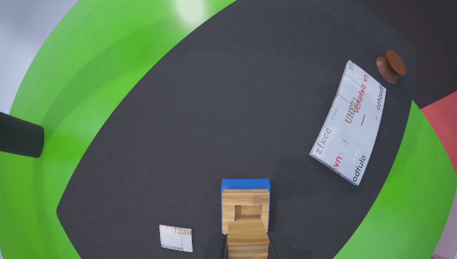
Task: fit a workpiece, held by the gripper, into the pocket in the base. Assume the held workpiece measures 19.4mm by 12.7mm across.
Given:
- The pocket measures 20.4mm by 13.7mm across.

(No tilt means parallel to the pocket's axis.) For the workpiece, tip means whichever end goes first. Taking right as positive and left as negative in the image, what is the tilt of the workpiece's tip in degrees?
-4°

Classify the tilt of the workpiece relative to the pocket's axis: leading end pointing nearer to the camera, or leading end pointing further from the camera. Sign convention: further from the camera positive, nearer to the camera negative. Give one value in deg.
-1

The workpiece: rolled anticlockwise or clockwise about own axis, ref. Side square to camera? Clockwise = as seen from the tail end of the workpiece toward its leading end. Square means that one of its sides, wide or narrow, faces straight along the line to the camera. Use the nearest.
Clockwise

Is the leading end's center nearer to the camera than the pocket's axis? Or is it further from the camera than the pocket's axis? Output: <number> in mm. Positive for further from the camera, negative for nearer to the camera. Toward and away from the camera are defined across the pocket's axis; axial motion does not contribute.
-0.7

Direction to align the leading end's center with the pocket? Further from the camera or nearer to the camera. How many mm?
0.7 mm further

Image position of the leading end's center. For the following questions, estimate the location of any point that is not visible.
[244, 229]

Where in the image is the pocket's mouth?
[248, 213]

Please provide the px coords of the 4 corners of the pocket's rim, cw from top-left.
[234, 204], [262, 204], [261, 221], [234, 221]

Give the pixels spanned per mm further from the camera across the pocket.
1.2

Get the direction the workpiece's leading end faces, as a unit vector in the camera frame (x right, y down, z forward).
[0.03, 0.08, 1.00]

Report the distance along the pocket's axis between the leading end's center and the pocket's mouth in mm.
27.7 mm

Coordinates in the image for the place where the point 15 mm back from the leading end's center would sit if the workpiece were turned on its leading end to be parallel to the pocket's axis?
[244, 242]

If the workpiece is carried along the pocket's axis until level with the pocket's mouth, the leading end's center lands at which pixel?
[244, 212]

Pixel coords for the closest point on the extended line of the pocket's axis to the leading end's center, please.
[248, 230]
